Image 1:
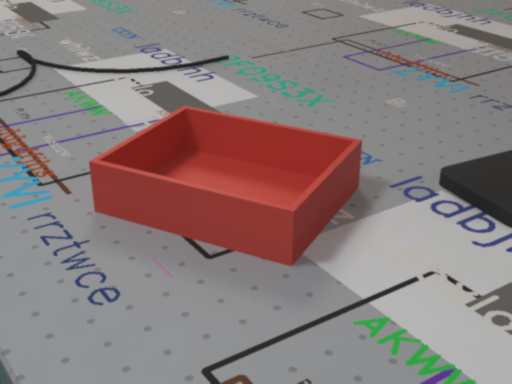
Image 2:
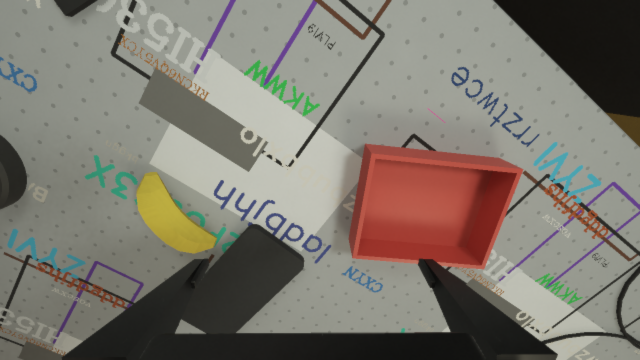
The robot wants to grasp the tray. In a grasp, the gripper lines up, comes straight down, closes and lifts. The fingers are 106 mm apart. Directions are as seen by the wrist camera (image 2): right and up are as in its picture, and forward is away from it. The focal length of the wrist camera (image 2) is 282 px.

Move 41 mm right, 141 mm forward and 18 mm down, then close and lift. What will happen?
It's held firmly, and lifts cleanly.

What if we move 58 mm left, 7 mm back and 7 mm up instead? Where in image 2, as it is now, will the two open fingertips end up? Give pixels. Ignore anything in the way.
(81, 252) and (303, 252)

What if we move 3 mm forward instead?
(211, 259) and (415, 259)

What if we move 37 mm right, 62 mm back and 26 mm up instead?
(254, 234) and (619, 235)

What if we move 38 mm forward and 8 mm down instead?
(232, 256) and (397, 256)
